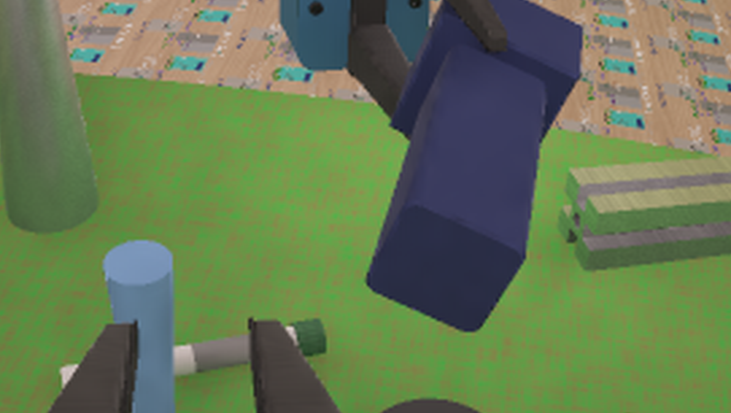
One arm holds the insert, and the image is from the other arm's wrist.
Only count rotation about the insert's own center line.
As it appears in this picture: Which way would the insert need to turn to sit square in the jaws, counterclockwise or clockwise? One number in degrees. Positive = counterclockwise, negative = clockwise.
17
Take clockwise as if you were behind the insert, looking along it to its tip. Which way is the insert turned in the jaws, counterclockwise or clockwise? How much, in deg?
Counterclockwise, 17°
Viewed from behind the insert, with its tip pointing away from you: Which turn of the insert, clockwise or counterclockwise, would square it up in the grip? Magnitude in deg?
Clockwise, 17°
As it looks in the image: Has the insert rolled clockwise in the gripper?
Yes
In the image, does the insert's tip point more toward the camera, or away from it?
Toward
